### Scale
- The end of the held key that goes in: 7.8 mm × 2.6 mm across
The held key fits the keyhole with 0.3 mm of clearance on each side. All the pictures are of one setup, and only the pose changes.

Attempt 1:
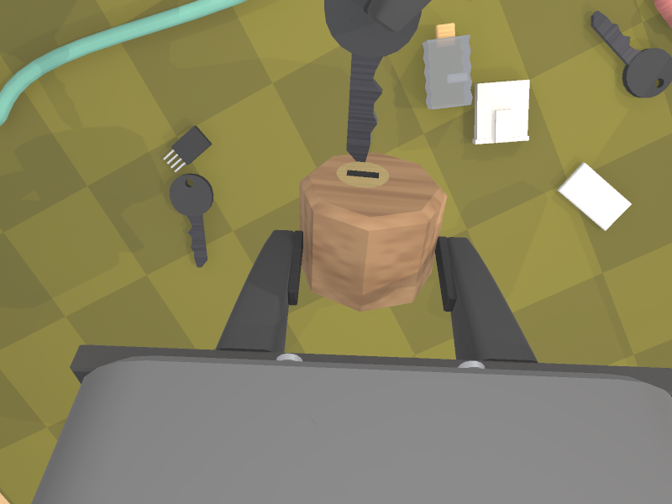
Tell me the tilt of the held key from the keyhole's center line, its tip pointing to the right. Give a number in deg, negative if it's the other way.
+0.3
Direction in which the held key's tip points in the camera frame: [-0.04, 0.77, 0.64]
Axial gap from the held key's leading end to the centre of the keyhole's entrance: 3.2 mm

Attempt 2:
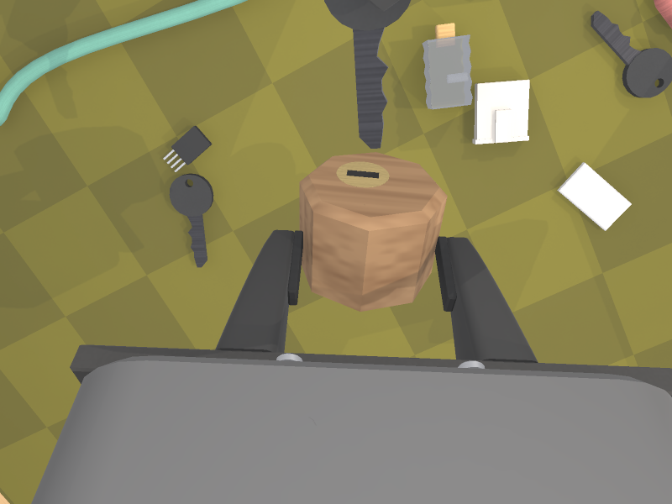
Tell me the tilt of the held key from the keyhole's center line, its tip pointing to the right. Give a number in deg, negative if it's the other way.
+8.3
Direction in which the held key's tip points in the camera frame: [0.08, 0.91, 0.40]
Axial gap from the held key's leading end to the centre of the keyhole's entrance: 8.2 mm

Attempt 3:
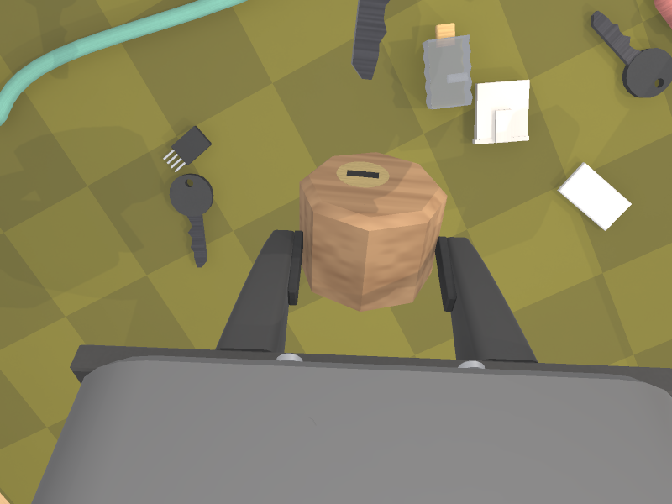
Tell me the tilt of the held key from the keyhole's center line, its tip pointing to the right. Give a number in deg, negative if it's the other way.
-2.4
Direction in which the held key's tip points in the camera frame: [-0.11, 0.91, 0.39]
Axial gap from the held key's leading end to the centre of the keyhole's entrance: 23.0 mm

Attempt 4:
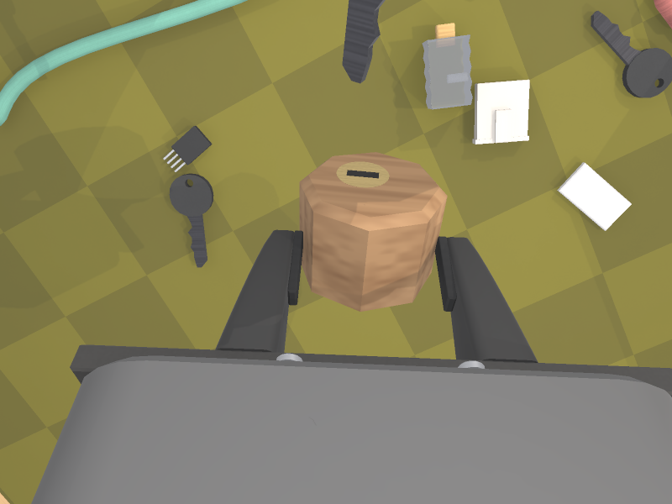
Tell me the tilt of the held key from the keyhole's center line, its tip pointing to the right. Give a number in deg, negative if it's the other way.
-3.1
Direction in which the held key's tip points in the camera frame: [-0.09, 0.73, 0.68]
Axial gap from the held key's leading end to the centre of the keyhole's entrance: 24.2 mm

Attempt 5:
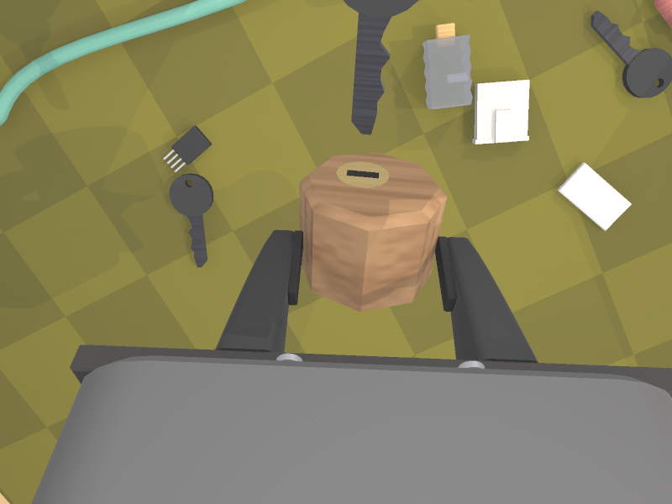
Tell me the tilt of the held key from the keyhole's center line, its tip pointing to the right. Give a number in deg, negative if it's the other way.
0.0
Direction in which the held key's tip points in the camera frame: [-0.05, 0.79, 0.61]
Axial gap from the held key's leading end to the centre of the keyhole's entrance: 11.6 mm

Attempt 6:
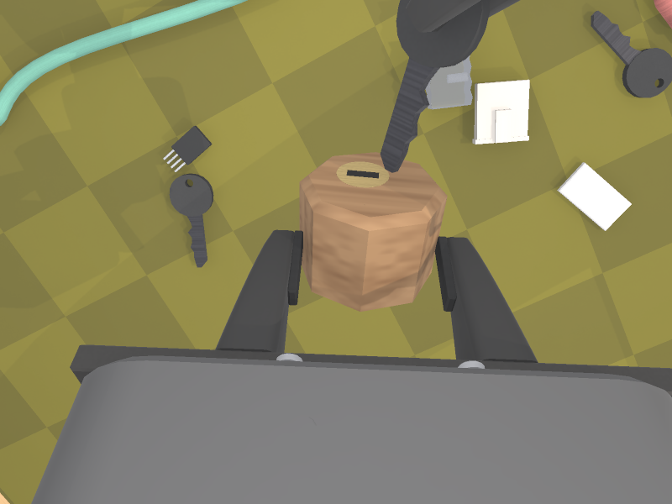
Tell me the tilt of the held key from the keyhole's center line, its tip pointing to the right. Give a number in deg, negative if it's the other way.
-10.2
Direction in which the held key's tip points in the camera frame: [-0.23, 0.82, 0.52]
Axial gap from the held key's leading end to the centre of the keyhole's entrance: 2.1 mm

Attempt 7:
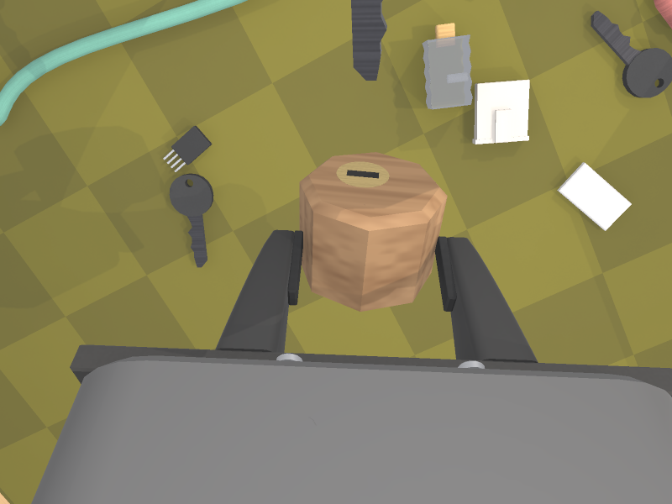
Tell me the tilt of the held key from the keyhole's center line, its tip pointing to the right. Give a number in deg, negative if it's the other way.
+5.4
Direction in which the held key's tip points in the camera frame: [0.06, 0.74, 0.67]
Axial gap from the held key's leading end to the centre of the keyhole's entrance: 26.1 mm

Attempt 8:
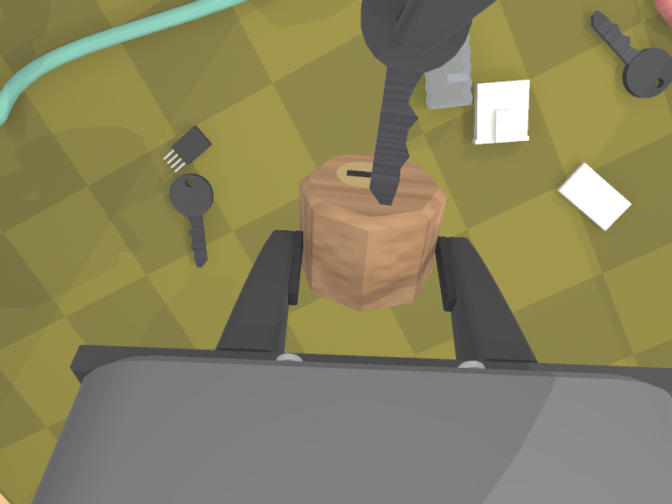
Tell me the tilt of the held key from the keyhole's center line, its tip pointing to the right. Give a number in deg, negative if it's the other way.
-2.4
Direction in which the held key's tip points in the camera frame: [-0.12, 0.92, 0.37]
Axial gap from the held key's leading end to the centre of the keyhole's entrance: 6.3 mm
